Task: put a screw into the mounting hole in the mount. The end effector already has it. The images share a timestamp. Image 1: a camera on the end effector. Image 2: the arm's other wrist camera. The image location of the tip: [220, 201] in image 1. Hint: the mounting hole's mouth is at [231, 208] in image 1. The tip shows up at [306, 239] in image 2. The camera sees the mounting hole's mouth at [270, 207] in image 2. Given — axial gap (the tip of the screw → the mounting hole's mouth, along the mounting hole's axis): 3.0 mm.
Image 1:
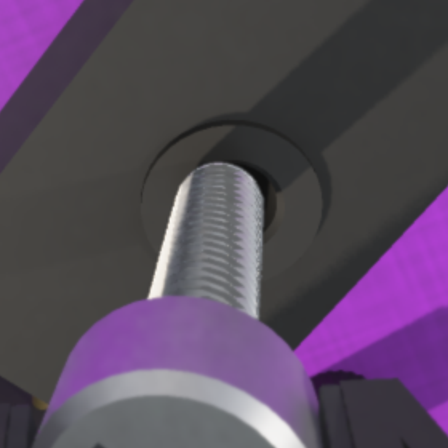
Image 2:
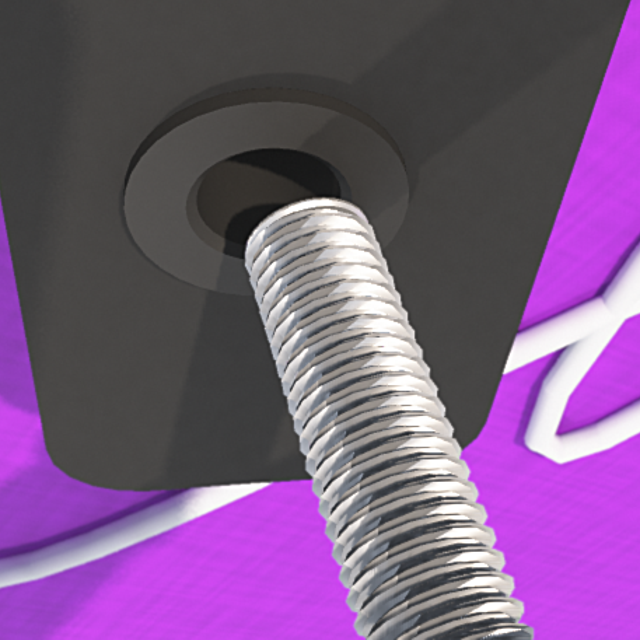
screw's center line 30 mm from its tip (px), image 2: [409, 531]
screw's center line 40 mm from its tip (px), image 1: [193, 375]
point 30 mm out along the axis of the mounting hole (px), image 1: [254, 351]
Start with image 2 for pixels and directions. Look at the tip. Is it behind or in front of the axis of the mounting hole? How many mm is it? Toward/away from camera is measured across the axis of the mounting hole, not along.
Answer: behind, 1.5 mm
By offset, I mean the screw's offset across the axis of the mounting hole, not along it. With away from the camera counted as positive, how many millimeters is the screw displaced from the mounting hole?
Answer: 1.5 mm
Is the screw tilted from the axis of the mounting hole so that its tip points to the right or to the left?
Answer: left
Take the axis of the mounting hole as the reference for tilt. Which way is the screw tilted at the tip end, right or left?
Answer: Left
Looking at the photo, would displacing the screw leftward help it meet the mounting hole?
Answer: Yes
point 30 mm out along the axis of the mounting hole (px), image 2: [296, 501]
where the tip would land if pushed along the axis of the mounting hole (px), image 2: [304, 215]
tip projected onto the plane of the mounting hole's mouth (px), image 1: [218, 190]
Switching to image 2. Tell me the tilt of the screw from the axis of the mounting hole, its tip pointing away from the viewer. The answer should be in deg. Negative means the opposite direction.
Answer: -2
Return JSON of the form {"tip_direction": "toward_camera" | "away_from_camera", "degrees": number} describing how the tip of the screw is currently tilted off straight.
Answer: {"tip_direction": "toward_camera", "degrees": 2}
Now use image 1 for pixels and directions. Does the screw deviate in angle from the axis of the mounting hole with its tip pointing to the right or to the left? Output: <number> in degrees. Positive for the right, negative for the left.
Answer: +7
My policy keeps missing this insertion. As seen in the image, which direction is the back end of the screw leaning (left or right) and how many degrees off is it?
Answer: Left, 7 degrees
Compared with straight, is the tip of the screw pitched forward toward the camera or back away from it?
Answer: The tip is pitched back away from the camera.
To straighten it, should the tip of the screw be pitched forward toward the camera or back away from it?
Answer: The tip should be pitched forward toward the camera.
